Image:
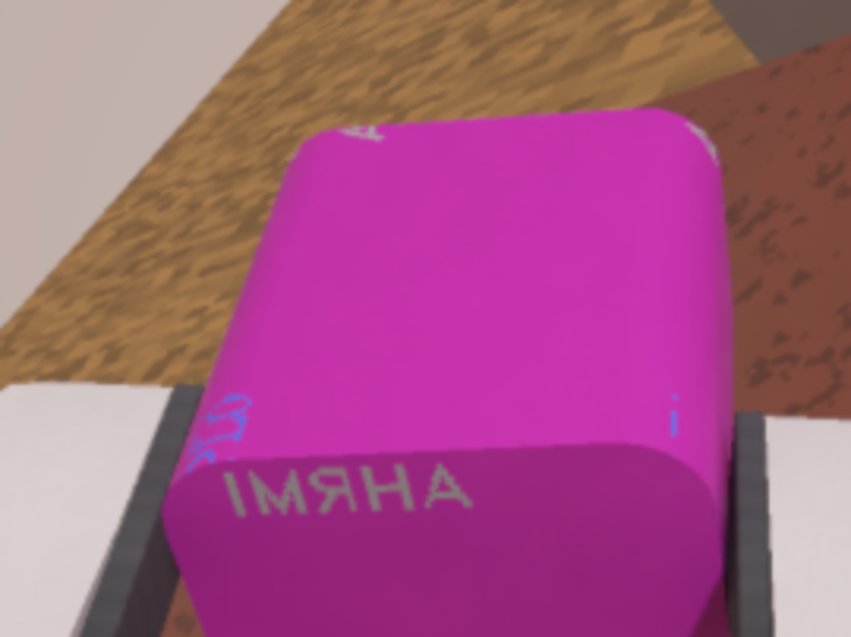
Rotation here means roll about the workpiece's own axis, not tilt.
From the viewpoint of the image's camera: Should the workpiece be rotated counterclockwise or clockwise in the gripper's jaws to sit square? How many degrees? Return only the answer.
Clockwise, 7.9 degrees
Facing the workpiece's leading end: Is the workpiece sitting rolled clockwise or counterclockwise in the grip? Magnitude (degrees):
Clockwise, 7.9 degrees
